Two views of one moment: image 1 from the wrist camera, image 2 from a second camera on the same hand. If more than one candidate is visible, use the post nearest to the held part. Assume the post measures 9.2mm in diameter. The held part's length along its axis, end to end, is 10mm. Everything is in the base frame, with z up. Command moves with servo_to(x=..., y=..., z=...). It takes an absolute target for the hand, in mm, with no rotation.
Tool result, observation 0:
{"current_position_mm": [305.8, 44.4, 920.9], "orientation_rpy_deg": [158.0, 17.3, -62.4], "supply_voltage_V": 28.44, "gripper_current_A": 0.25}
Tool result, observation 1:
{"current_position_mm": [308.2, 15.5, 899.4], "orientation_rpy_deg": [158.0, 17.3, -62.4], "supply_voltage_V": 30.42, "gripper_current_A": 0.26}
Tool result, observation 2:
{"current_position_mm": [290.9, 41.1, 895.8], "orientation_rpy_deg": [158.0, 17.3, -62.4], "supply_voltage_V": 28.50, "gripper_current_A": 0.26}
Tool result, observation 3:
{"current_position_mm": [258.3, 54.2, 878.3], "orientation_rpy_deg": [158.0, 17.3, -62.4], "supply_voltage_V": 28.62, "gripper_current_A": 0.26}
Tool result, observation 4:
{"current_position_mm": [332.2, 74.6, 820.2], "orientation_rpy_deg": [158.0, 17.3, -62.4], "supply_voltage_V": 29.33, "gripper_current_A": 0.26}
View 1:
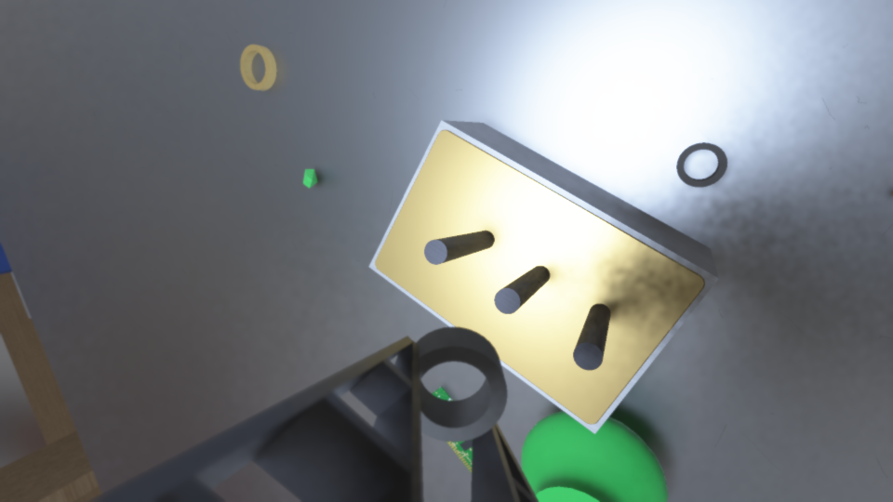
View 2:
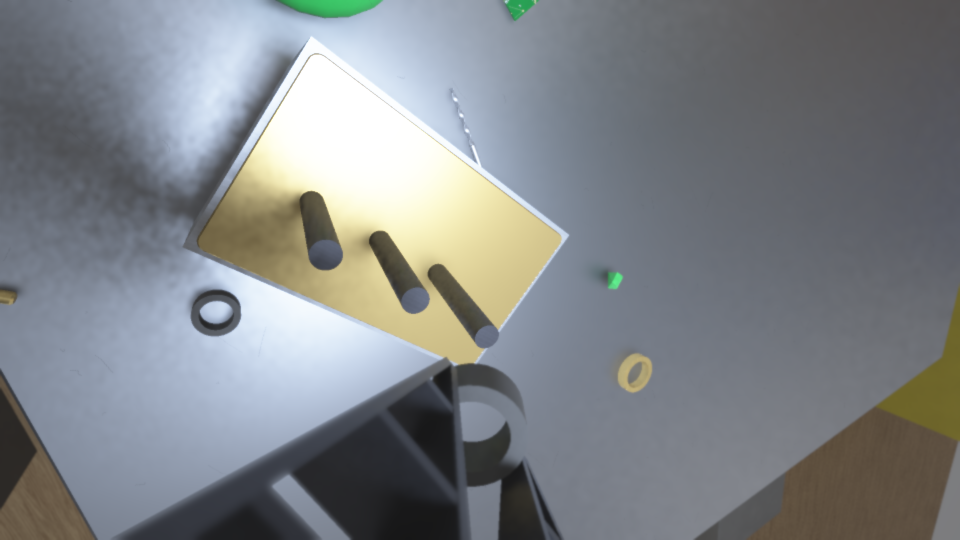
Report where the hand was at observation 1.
[308.2, 15.5, 899.4]
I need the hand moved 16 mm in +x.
servo_to(x=348.2, y=74.6, z=820.2)
